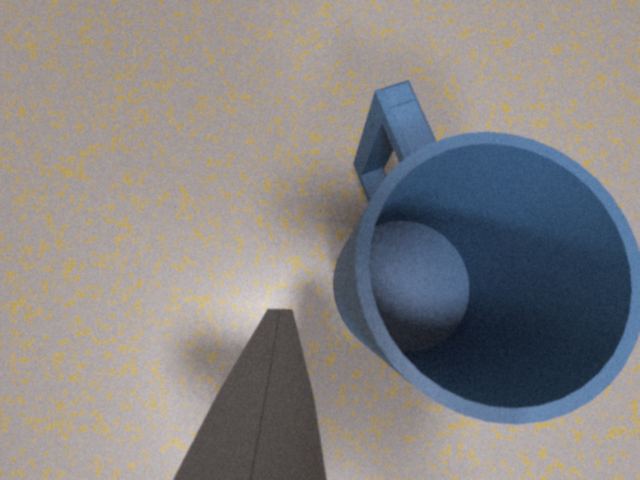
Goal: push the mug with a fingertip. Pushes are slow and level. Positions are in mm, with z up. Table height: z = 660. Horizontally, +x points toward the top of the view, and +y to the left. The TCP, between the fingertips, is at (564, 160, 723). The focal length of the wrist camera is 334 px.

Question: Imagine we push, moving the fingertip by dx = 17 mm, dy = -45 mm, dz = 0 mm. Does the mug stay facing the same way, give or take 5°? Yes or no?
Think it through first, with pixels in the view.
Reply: The push goes from (280, 326) to (414, 274).
In the view, it goes mostly right.
The center of mass is at (423, 265). Projected to the push's height, it's at (444, 258).
The push's line passes through the center of mass.
Pushing right, through the center of mass, slides it with almost no turn.
Answer: Yes
